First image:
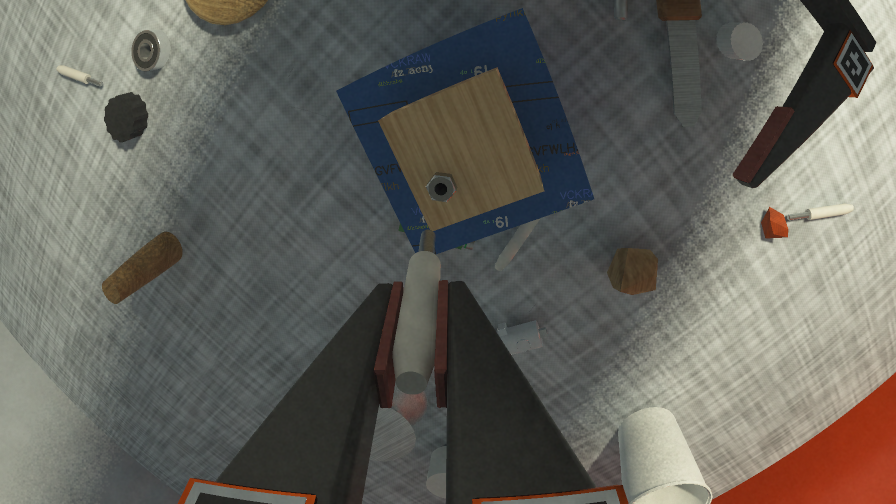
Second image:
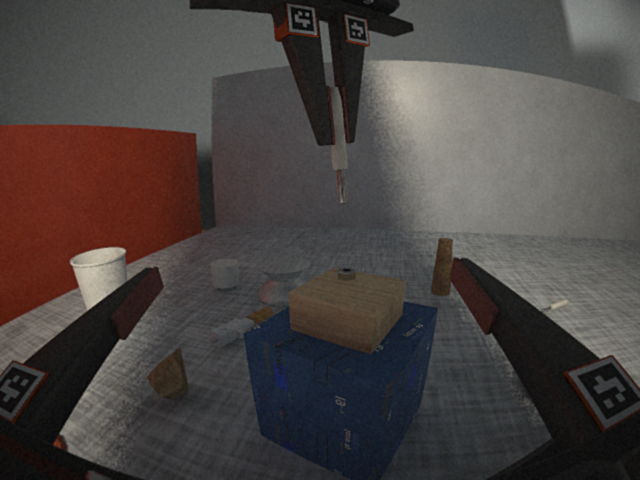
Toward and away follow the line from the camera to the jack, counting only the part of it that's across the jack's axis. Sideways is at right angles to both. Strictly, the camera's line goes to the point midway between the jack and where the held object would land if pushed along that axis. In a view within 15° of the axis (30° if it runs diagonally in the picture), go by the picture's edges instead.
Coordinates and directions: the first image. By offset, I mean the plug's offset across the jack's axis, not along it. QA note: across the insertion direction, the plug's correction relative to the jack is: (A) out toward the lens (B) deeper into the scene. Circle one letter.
A
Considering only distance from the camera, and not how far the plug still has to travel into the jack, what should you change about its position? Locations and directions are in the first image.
Move it closer to the camera
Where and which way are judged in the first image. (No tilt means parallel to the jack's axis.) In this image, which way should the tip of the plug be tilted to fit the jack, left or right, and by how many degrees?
Right, 6 degrees
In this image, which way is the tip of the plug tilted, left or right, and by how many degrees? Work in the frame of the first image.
Left, 6 degrees
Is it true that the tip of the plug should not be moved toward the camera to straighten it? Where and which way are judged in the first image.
No
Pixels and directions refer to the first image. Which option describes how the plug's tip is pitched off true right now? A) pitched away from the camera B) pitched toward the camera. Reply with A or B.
A
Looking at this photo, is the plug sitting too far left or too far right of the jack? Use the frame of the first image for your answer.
It's sitting too far right.
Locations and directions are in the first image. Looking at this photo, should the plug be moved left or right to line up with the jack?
It should be moved left.
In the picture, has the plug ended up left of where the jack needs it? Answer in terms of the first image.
No
